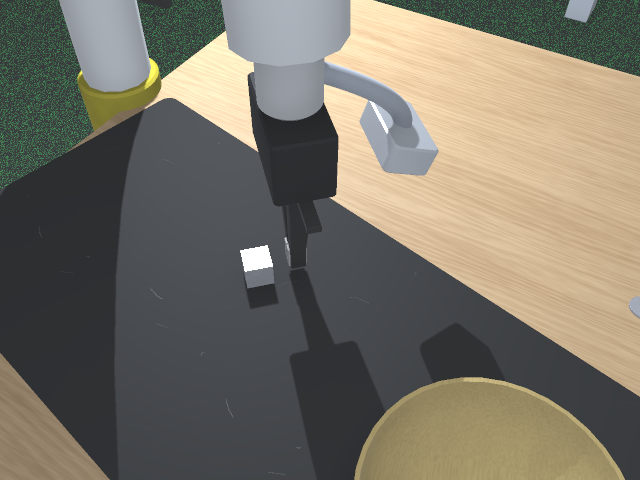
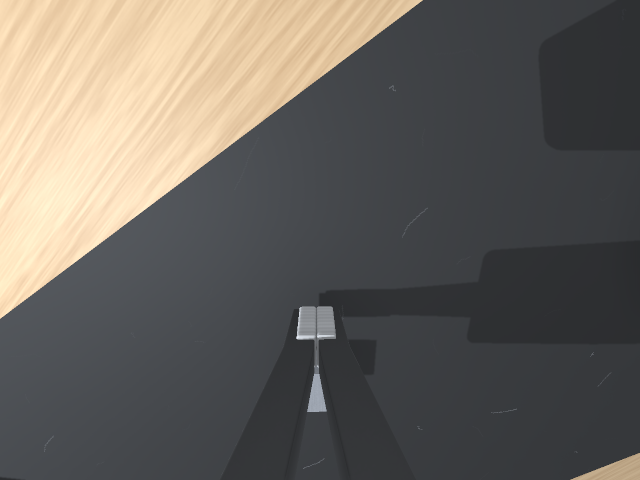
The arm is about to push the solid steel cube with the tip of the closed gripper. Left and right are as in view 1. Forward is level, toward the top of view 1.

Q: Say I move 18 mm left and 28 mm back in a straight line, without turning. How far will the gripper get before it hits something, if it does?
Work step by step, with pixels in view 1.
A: Path of the gripper's tip: [296, 258] to [272, 284]
Height above the table: 14 mm to 14 mm
After 20 mm, a finger hits the solid steel cube at [271, 269].
Answer: About 20 mm
